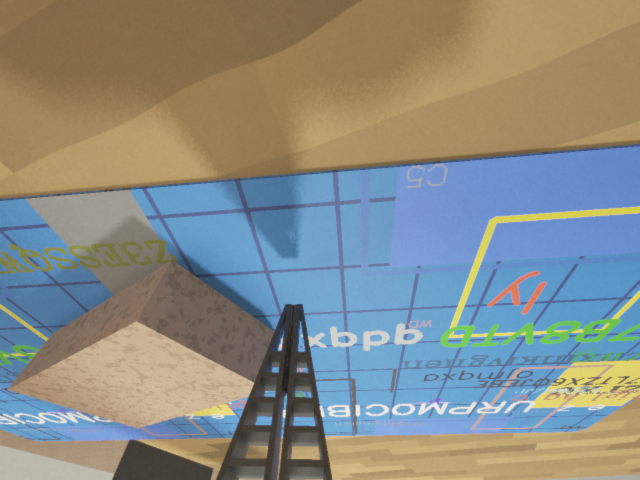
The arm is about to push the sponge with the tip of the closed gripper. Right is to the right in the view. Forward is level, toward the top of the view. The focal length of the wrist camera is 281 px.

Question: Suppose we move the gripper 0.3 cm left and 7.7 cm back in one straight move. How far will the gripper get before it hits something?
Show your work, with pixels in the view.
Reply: Path of the gripper's tip: (294, 307) to (297, 386)
Height above the table: 1.7 cm to 1.7 cm
Nothing is in the way.
Answer: All the way

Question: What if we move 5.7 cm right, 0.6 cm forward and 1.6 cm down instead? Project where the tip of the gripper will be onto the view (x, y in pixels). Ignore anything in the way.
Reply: (428, 268)

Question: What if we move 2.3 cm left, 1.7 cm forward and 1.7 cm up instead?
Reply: (215, 317)
